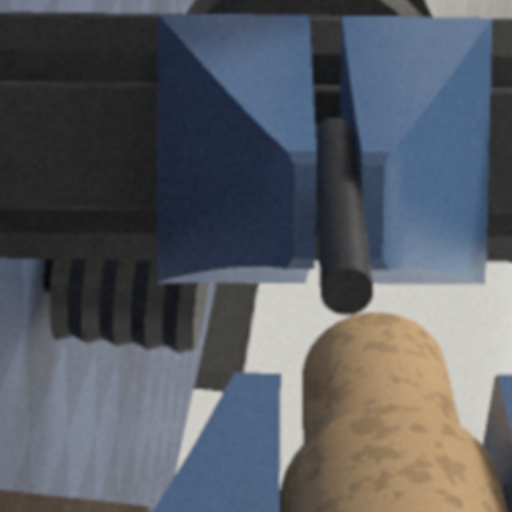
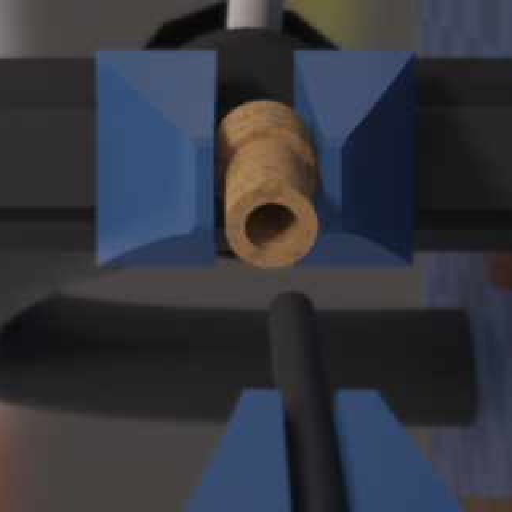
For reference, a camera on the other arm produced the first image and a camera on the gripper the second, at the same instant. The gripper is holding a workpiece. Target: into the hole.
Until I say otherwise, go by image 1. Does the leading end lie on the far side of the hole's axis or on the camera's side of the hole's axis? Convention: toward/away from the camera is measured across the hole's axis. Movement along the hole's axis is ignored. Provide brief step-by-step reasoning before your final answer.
Image 1: leading end at [346, 292], hole at [374, 377]
Image 2: leading end at [291, 311], hole at [271, 227]
Let g be the gap along the axis, d the offset away from image 1's camera, and s the offset to the right in image 1
s ≈ -1.4 mm
In image 1 it looks 7.1 mm out along the axis: 0.53 g - 0.85 d - 0.01 s = 7.1
In image 2 it looks 8.3 mm out along the axis: 0.46 g + 0.86 d - 0.21 s = 8.3
Solving: g = 15.2 mm, d = 1.2 mm
Answer: far side
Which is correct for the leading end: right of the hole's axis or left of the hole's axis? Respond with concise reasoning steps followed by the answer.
Leading end at [346, 292], hole at [374, 377]
Gap along the axis ≈ 15.3 mm
Pushed straight in, it lands at [356, 393]
Its miss has a component of 19.5 px left
Scale that way ≈ 14.08 px/mm
Offset = 19.5 / 14.08 = 1.4 mm
Answer: left
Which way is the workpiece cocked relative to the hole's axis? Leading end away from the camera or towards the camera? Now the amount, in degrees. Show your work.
Leading end at [346, 292]
30 mm back along its center line: [334, 149]
If it were straight, that would be at [334, 159]
The difference has a component of 9.6 px towards the camera
At about 8.74 px/mm, that's 9.6 / 8.74 = 1.1 mm
Its tail end leans asin(1.1 / 30) = 2° that way, so its leading end points away from the camera
Answer: 2° away
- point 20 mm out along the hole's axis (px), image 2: [281, 326]
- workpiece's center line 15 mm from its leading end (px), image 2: [303, 403]
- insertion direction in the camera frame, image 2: [0.01, -0.36, 0.93]
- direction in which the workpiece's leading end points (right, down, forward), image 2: [0.01, -0.33, 0.95]
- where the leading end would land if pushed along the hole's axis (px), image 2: [282, 237]
